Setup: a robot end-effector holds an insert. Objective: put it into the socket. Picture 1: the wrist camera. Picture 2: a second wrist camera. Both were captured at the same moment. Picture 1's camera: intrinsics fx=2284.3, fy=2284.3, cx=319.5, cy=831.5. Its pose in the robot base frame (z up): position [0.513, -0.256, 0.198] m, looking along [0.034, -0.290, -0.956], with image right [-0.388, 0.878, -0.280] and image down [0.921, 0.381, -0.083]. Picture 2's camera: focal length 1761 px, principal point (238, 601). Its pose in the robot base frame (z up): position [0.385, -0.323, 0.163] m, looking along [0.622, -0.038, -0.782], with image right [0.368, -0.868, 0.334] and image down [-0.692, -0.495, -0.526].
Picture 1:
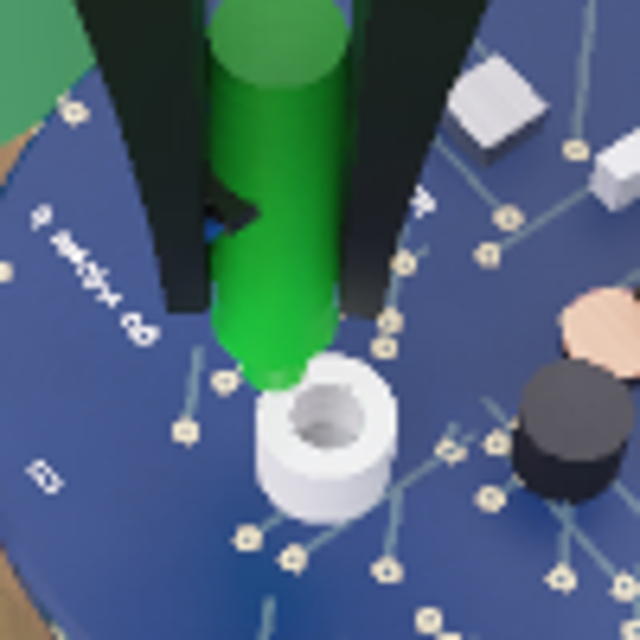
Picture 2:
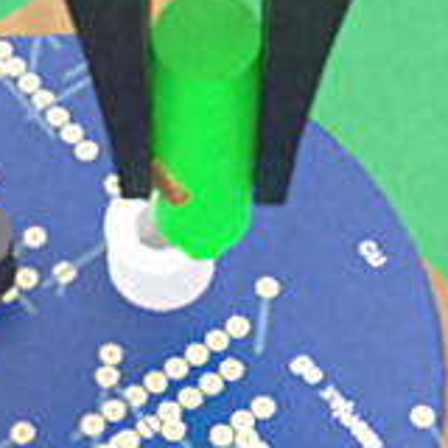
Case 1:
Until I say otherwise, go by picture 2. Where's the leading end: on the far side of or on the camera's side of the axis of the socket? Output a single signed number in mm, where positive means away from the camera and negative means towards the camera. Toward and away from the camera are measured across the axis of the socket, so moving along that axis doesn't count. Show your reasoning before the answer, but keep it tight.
Picture 2: leading end at (201, 239), socket at (160, 225)
Picture 1: leading end at (274, 366), socket at (326, 415)
Let g be the gap along the axis, d the offset away from picture 2's camera, and s the offset to the right in picture 2
s ≈ 3.3 mm
In picture 2 it looks -1.2 mm out along the axis: 0.52 g + 0.85 d - 0.02 s = -1.2
In picture 1 it looks 2.8 mm out along the axis: 0.5 g - 0.87 d - 0.06 s = 2.8
Solving: g = 1.8 mm, d = -2.4 mm
Answer: -2.4
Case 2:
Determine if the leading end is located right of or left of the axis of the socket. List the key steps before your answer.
Leading end at (201, 239), socket at (160, 225)
Gap along the axis ≈ 1.8 mm
Pushed straight in, it lands at (200, 251)
Its miss has a component of 40.3 px right
Scale that way ≈ 12.22 px/mm
Offset = 40.3 / 12.22 = 3.3 mm
Answer: Right
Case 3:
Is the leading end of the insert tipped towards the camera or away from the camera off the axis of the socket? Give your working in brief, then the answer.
Leading end at (201, 239)
20 mm back along its center line: (204, 107)
If it were straight, that would be at (203, 90)
The difference has a component of 17.4 px towards the camera
At about 12.16 px/mm, that's 17.4 / 12.16 = 1.4 mm
Its rear end leans asin(1.4 / 20) = 4° that way, so its leading end points away from the camera
Answer: Away
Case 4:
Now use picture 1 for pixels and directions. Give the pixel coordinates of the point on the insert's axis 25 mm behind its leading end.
(277, 86)
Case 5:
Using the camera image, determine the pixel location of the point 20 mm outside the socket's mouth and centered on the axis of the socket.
(338, 230)
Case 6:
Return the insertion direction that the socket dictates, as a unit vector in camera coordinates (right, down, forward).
[-0.03, 0.33, 0.94]
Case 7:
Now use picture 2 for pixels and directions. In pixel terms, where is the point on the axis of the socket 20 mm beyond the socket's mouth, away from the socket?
(157, 76)
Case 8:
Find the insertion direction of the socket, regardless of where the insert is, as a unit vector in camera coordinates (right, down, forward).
[-0.03, 0.33, 0.94]
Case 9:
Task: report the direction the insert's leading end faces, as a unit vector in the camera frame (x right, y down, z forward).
[-0.03, 0.26, 0.96]
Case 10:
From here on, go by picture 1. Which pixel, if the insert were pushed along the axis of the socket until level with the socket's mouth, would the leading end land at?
(274, 381)
